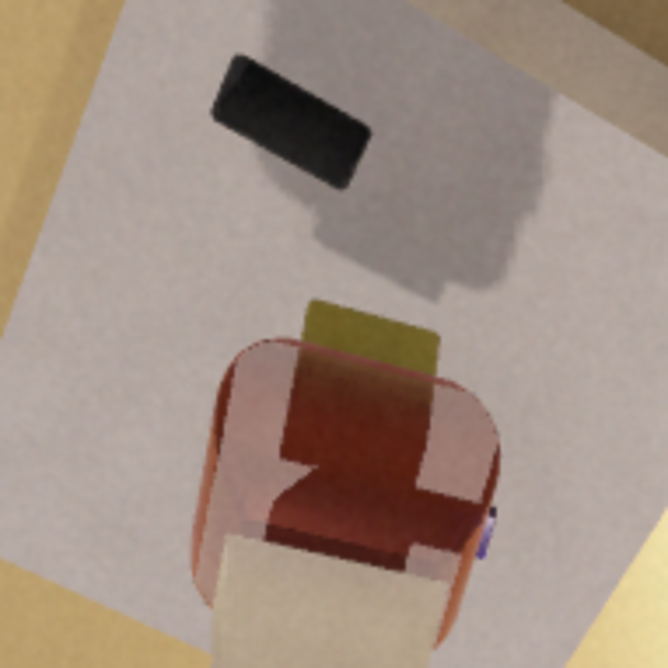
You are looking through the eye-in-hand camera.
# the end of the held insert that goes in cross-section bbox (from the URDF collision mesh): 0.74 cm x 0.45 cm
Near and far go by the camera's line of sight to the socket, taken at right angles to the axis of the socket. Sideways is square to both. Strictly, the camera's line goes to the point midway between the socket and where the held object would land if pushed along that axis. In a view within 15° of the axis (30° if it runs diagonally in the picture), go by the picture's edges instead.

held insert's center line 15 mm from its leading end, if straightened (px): [289, 490]
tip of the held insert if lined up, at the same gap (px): [264, 165]
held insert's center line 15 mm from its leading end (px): [343, 515]
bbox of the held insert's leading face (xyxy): [297, 295, 442, 386]
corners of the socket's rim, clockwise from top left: [237, 53], [370, 129], [342, 189], [212, 116]

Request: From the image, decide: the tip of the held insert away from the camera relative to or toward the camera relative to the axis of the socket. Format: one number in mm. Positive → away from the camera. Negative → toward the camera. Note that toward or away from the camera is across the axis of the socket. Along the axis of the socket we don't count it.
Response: +7

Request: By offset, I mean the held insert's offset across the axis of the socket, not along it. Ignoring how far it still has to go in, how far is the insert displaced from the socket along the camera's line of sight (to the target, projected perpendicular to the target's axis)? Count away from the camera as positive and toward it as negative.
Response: +7 mm
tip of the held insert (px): [369, 341]

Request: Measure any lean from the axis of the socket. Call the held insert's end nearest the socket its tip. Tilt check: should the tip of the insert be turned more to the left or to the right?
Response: right

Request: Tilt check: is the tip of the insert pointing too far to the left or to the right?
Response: left
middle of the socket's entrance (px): [291, 123]
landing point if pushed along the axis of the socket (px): [393, 298]

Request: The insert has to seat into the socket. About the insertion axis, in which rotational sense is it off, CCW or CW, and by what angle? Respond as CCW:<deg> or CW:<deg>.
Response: CCW:9
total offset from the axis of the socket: 12 mm
